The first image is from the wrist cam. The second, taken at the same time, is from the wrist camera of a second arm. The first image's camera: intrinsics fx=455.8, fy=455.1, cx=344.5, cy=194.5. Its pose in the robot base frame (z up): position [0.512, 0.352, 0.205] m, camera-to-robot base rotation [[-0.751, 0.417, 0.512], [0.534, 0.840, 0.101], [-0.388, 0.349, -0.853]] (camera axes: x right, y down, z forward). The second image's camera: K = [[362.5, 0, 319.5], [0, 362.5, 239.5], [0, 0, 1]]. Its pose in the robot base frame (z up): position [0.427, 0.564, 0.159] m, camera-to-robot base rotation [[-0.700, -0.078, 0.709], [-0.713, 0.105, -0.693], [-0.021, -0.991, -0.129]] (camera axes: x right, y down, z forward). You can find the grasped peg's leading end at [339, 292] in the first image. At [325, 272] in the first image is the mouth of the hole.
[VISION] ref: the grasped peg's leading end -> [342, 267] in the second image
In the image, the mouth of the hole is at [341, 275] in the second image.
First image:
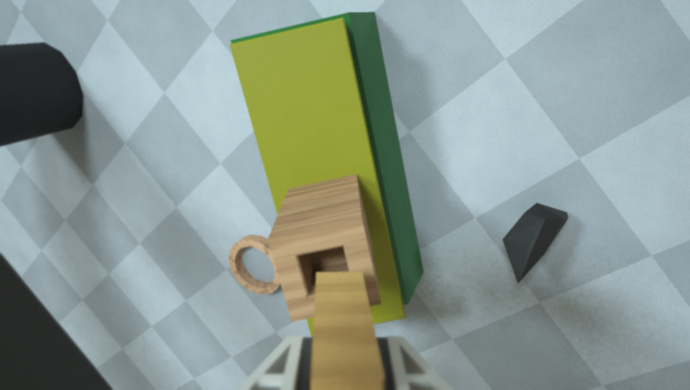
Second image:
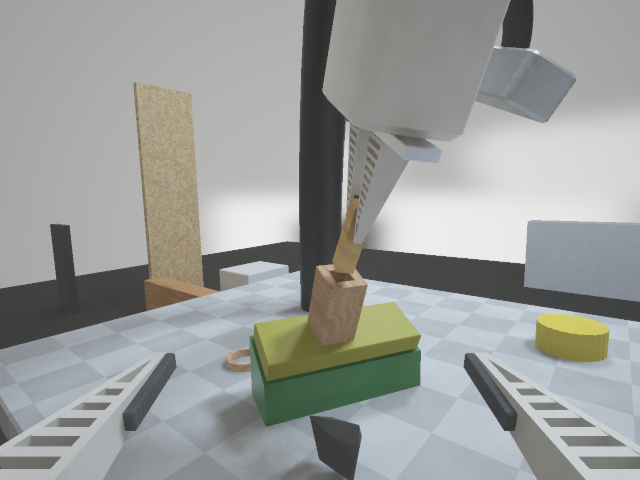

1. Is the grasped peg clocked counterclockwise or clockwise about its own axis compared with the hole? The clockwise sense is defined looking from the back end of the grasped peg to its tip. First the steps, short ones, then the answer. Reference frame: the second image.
Across its tip, its midline runs from [334, 266] to [350, 268]
Matched to the hole, that would run from [334, 268] to [349, 267]
So it's rolled about 12° clockwise
Answer: clockwise
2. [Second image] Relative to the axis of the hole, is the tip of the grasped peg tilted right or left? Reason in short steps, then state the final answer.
Tip at [342, 267]
20 mm back along its center line: [350, 243]
If it were straight, that would be at [347, 242]
The difference has a component of 3.0 px right
At about 1.55 px/mm, that's 3.0 / 1.55 = 1.9 mm
Its back end leans asin(1.9 / 20) = 5° that way, so its tip points left
Answer: left
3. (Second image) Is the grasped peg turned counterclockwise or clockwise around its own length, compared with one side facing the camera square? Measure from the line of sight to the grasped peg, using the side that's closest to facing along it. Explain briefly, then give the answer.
Across its tip, its midline runs from [334, 266] to [350, 268]
Square to the camera, that would run from [334, 265] to [350, 270]
So it's rolled about 22° counterclockwise
Answer: counterclockwise
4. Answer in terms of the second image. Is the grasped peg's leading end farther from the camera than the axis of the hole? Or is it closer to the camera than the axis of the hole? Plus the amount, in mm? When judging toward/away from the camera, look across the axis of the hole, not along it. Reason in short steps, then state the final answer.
The second image: tip at [342, 267], hole at [341, 275]
The first image: tip at [339, 292], hole at [325, 272]
Let g be the gap along the axis, d the offset away from the second image's camera, and s the offset to the right in the second image
s ≈ -0.3 mm
In the second image it looks 5.0 mm out along the axis: 0.83 g + 0.56 d = 5.0
In the first image it looks 4.1 mm across the axis (right is positive): -0.97 d + 0.24 s = 4.1
Solving: g = 8.9 mm, d = -4.3 mm
Answer: 4.3 mm closer
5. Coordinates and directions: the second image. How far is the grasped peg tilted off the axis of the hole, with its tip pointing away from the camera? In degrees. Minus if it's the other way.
0
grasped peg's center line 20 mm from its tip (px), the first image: [341, 328]
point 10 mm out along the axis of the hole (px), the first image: [324, 289]
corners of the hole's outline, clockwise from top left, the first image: [297, 256], [343, 247], [353, 288], [308, 296]
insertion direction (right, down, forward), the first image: [-0.01, -0.29, 0.96]
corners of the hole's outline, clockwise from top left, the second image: [329, 270], [346, 268], [354, 279], [336, 281]
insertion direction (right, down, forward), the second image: [-0.14, 0.86, 0.49]
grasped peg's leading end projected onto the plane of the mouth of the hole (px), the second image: [340, 278]
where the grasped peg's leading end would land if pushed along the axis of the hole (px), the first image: [339, 277]
